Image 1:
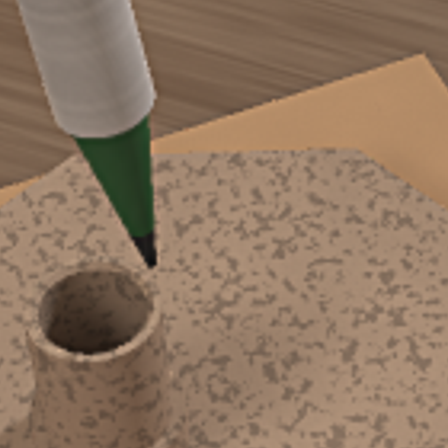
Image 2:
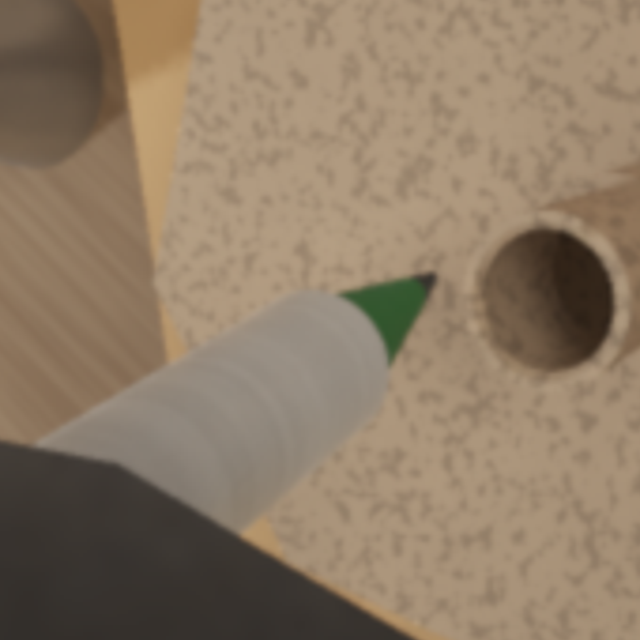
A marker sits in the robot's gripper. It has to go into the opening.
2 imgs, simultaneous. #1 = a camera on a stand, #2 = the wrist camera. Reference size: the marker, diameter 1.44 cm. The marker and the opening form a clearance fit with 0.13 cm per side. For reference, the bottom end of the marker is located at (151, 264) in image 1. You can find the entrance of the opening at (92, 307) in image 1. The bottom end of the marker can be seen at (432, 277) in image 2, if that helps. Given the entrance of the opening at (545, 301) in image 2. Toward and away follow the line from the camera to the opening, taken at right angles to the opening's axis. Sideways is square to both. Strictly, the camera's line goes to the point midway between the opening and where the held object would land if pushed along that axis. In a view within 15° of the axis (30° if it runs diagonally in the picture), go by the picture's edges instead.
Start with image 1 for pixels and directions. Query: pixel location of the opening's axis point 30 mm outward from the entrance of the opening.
(71, 174)
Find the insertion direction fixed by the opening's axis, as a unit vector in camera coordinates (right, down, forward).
[-0.01, 0.65, 0.76]
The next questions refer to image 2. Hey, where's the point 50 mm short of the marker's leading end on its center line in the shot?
(230, 429)
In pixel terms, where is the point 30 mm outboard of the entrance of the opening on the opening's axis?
(436, 352)
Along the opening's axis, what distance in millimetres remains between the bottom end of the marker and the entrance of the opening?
11.5 mm
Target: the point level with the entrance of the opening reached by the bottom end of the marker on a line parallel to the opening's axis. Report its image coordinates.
(472, 263)
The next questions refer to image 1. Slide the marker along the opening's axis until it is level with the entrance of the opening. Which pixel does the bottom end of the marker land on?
(157, 313)
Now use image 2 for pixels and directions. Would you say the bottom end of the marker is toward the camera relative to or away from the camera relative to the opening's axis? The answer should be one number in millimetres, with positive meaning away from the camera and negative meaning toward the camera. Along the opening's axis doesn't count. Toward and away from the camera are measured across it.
7.0
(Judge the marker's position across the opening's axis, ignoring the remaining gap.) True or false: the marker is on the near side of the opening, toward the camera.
False
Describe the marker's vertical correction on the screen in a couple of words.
Move it down
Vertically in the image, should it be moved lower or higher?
Lower
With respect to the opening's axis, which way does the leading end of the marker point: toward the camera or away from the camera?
away
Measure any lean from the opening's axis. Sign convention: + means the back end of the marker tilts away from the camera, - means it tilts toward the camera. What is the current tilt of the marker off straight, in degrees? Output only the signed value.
-3.5
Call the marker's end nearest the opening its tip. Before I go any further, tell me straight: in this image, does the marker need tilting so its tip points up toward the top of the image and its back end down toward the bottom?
No
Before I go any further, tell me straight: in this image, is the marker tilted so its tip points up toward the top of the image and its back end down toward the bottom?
Yes
